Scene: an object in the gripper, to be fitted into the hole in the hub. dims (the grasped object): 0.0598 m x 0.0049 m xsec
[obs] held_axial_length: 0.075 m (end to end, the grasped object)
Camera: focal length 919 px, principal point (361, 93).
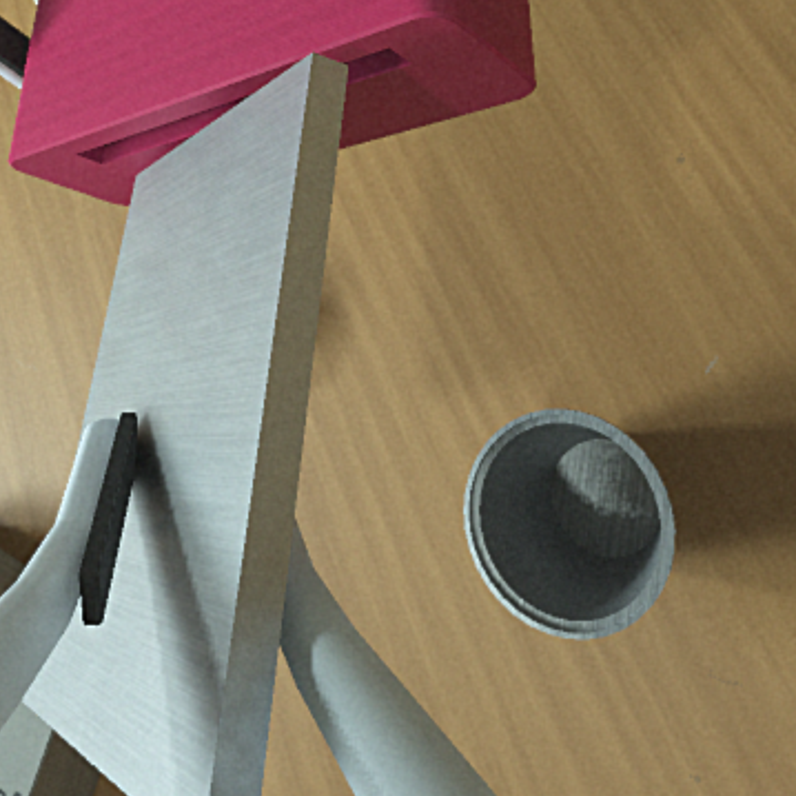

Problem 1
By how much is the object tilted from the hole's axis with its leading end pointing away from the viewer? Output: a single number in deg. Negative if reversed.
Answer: -2
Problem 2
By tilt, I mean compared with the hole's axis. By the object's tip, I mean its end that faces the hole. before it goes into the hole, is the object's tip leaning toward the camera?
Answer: yes
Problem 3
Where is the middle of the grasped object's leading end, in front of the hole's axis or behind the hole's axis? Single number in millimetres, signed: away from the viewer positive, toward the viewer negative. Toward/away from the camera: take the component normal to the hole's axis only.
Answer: 0
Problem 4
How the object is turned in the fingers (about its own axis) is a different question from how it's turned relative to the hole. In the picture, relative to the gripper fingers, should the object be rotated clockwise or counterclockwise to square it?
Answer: It should be rotated counterclockwise.
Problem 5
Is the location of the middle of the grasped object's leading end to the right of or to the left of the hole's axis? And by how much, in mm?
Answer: 0 mm
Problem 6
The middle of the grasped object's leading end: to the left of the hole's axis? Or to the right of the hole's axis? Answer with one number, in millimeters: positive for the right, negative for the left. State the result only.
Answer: 0
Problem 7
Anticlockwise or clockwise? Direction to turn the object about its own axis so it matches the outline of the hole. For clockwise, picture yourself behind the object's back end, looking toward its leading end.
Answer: Clockwise
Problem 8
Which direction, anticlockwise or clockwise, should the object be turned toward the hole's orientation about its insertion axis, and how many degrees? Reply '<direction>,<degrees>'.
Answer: clockwise,21
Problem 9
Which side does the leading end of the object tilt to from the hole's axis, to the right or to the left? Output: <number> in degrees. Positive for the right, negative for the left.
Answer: +5
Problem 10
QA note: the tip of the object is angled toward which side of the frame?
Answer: Right
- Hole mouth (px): (226, 114)
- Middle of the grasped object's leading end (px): (224, 128)
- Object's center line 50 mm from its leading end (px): (156, 513)
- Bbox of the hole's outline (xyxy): [75, 47, 412, 164]
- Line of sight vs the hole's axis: 66°
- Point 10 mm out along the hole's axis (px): (220, 179)
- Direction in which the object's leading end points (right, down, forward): [0.10, -0.90, 0.42]
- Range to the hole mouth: 13.3 cm
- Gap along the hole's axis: 2 mm
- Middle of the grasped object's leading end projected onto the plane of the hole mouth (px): (225, 114)
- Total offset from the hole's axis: 0 mm
